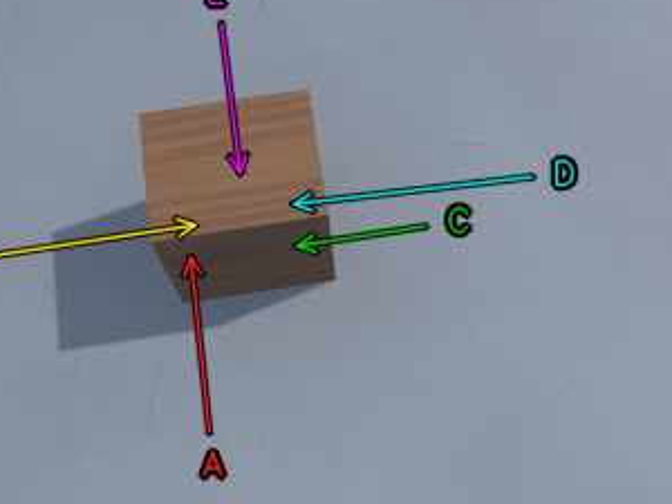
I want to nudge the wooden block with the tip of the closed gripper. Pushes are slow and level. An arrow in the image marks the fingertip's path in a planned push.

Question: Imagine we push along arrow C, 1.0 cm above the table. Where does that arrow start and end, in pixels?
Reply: From [426, 226] to [297, 246]

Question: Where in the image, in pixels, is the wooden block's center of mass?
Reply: [242, 201]

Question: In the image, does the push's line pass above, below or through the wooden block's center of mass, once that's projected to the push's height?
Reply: Below it

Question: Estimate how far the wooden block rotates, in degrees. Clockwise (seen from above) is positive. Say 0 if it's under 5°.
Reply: 39
